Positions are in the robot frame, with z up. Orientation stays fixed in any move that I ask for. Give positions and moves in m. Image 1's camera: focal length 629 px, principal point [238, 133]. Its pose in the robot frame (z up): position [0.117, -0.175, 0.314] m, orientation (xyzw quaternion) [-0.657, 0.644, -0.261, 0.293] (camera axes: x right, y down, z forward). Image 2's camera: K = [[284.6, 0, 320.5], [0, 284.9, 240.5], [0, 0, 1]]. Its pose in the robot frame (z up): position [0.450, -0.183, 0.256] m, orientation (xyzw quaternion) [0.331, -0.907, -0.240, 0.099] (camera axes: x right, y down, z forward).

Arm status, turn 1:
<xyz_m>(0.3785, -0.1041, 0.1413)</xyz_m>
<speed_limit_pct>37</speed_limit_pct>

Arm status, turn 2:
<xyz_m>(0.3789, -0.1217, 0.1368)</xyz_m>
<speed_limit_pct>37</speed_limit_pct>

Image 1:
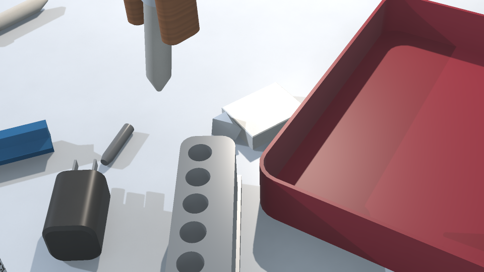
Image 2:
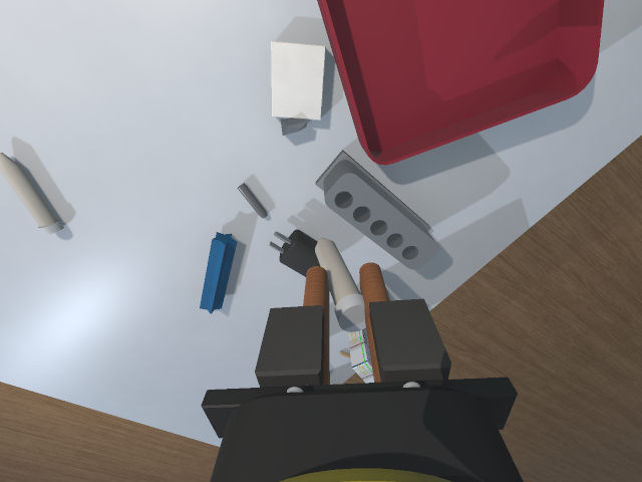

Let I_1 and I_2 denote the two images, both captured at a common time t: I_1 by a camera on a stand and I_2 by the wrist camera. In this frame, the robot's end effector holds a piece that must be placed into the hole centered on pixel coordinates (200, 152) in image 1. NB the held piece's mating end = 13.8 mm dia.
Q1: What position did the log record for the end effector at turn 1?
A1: (0.3785, -0.1041, 0.1413)
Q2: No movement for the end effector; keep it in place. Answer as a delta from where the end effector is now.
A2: (0.0000, 0.0000, 0.0000)
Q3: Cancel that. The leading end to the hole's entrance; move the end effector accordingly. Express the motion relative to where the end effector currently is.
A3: (-0.0071, -0.0202, -0.0434)
